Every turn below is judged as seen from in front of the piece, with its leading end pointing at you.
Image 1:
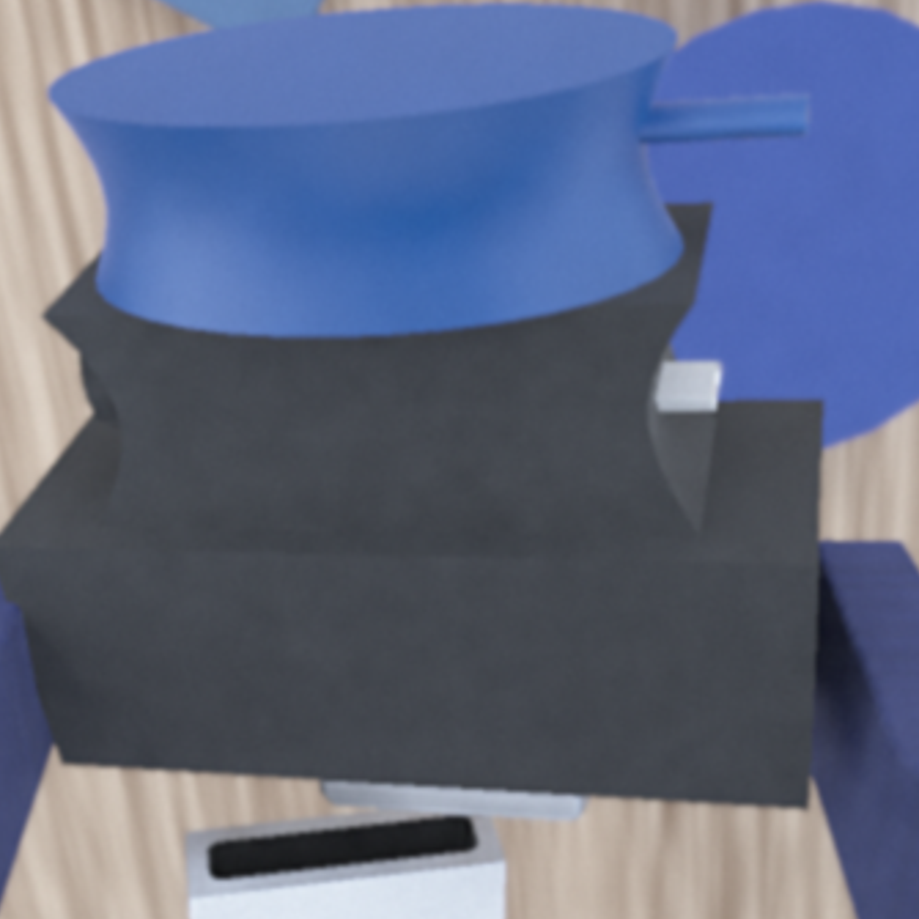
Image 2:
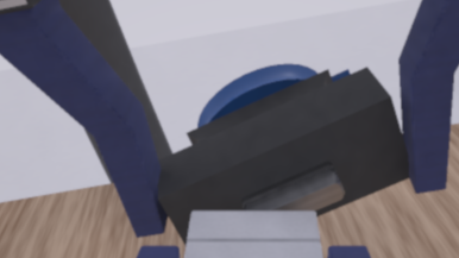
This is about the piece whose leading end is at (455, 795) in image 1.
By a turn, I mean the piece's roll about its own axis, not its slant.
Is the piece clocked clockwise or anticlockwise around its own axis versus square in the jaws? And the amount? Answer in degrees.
anticlockwise, 12°
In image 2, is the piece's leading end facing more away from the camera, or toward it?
toward
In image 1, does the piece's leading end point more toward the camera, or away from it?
away
